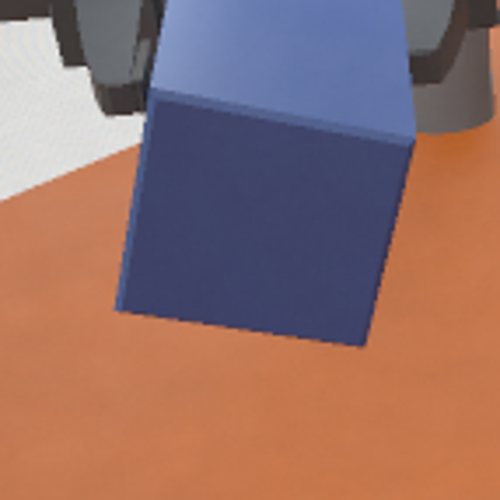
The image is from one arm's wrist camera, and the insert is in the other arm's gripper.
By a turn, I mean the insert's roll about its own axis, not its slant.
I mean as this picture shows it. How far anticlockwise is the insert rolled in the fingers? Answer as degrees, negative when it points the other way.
-19

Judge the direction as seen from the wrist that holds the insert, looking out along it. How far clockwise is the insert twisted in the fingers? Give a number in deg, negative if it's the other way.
-19

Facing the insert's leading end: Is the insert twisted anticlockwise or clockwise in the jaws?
clockwise
